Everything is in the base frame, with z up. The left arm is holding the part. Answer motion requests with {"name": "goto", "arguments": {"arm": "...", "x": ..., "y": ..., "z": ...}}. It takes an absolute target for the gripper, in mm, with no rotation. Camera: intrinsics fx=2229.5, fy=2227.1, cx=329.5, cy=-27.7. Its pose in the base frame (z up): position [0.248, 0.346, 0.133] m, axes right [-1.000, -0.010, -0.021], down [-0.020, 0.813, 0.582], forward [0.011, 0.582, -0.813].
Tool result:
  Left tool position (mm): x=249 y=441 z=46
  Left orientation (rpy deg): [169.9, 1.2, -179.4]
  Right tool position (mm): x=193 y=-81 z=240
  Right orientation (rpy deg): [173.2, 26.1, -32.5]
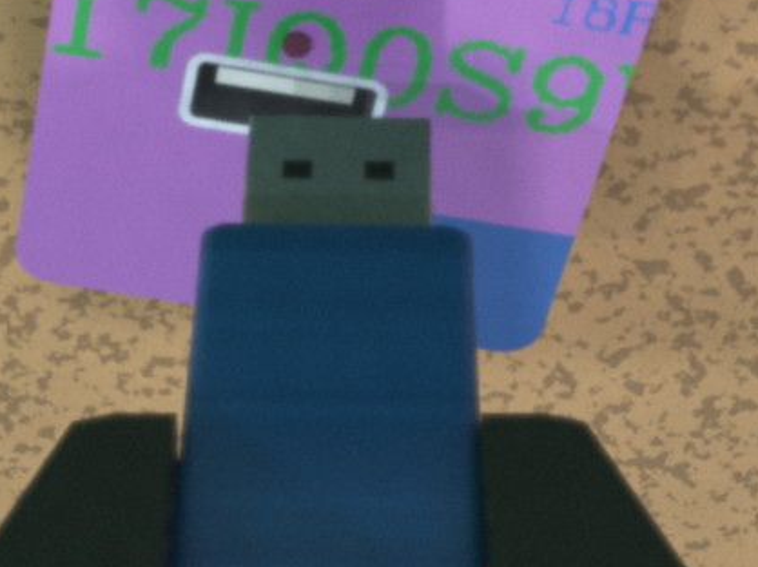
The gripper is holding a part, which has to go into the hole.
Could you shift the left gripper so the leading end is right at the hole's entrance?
{"name": "goto", "arguments": {"arm": "left", "x": 253, "y": 442, "z": 40}}
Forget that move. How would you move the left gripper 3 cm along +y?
{"name": "goto", "arguments": {"arm": "left", "x": 249, "y": 471, "z": 46}}
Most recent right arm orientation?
[173.2, 26.1, -32.5]
